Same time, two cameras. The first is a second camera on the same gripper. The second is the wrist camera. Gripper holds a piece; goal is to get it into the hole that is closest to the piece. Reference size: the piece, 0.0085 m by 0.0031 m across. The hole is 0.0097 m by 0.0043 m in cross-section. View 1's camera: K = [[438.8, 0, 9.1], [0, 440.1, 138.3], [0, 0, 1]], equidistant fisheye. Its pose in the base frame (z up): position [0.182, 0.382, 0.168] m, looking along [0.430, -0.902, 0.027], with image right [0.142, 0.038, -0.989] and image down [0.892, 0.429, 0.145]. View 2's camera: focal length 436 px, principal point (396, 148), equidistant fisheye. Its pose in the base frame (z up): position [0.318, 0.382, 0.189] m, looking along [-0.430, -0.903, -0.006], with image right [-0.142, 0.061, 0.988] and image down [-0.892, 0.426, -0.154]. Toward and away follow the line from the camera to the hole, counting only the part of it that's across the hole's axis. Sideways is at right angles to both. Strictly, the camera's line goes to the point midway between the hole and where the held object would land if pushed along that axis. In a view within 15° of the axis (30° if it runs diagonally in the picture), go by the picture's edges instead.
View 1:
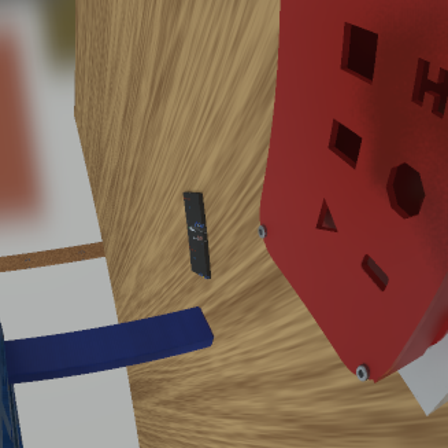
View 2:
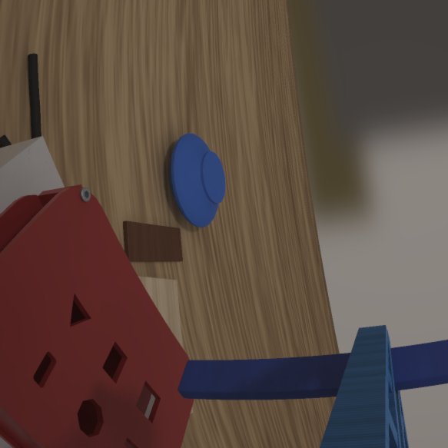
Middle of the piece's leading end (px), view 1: (206, 325)
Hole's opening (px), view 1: (374, 272)
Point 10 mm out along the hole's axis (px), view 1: (343, 285)
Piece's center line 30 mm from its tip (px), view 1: (52, 356)
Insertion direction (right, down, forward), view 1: [0.99, -0.14, -0.03]
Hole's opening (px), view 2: (45, 369)
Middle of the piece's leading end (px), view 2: (184, 378)
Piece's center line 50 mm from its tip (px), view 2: (426, 364)
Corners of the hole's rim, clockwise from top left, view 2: (48, 350), (57, 361), (42, 389), (32, 378)
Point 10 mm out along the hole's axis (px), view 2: (70, 373)
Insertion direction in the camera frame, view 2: [-0.99, 0.15, 0.01]
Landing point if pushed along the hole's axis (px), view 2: (47, 366)
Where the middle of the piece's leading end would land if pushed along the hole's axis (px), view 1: (371, 269)

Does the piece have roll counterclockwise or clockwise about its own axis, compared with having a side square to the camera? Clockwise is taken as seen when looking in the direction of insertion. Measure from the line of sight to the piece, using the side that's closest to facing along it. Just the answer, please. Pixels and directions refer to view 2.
Clockwise

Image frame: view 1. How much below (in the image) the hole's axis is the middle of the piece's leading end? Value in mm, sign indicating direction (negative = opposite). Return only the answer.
-1

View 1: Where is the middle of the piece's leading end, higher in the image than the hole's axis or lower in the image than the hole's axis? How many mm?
Higher, 1 mm
